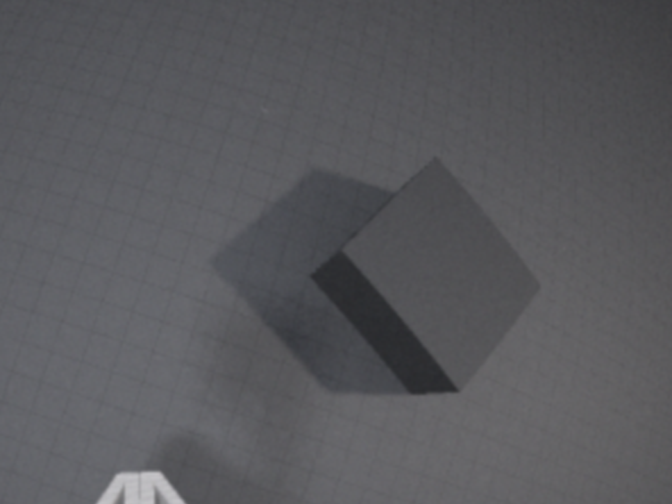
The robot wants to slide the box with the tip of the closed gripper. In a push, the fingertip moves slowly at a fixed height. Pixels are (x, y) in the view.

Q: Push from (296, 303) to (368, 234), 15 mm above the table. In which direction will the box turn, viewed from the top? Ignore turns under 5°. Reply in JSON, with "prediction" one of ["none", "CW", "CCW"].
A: {"prediction": "CW"}
